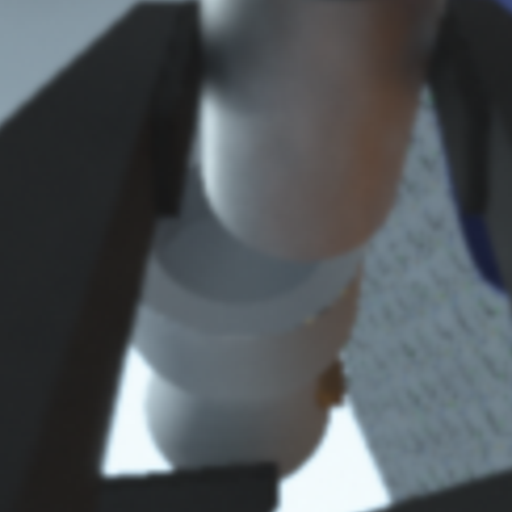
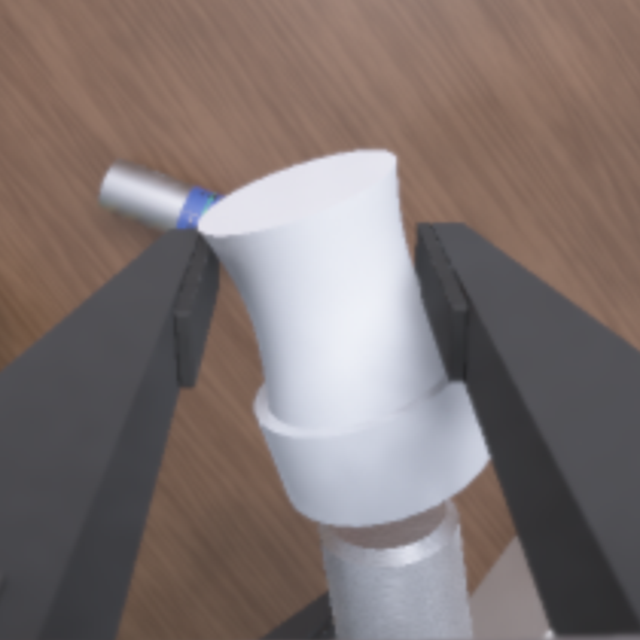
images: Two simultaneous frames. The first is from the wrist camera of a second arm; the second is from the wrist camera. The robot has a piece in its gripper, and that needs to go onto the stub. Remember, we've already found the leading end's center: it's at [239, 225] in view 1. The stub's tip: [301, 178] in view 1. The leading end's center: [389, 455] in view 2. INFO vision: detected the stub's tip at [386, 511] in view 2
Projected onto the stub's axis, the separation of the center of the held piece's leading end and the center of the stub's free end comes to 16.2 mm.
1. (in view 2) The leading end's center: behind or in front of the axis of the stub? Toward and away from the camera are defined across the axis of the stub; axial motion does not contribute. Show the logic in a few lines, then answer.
View 2: leading end at [389, 455], stub at [386, 511]
View 1: leading end at [239, 225], stub at [301, 178]
Let g be the gap along the axis, d the offset away from view 2's camera, and s the offset to the right in view 2
s ≈ 1.8 mm
In view 2 it looks 8.8 mm out along the axis: 0.82 g + 0.57 d = 8.8
In view 1 it looks -8.0 mm across the axis (right is positive): 0.98 d - 0.2 s = -8.0
Solving: g = 16.2 mm, d = -7.8 mm
Final answer: in front

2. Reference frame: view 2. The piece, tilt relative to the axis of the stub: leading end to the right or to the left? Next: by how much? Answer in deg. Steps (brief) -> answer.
Leading end at [389, 455]
30 mm back along its center line: [333, 296]
If it were straight, that would be at [366, 288]
The difference has a component of 34.0 px to the left
At about 6.36 px/mm, that's 34.0 / 6.36 = 5.3 mm
Its back end leans asin(5.3 / 30) = 10° that way, so its leading end points to the right
Final answer: 10° right

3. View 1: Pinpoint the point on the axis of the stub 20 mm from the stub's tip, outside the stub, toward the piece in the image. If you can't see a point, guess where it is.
[294, 245]

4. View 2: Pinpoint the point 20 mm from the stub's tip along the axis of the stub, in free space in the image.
[372, 413]

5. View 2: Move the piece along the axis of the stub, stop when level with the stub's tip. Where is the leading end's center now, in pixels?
[400, 537]

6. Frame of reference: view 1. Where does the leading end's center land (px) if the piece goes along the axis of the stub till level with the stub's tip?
[240, 170]

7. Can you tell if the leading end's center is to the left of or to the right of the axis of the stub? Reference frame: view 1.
left

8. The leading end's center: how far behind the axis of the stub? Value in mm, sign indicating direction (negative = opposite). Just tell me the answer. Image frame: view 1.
+0.6
